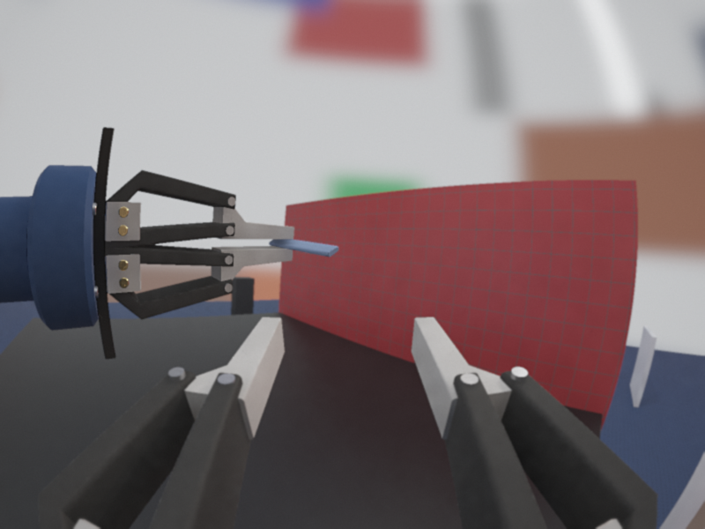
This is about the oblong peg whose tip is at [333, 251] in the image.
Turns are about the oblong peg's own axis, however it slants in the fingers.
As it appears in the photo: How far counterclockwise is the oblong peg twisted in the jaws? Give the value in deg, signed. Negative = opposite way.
28
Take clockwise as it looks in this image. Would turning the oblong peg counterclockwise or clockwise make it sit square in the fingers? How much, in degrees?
clockwise, 28 degrees
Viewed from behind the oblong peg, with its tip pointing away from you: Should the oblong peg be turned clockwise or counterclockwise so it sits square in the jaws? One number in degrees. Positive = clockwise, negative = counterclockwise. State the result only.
-28
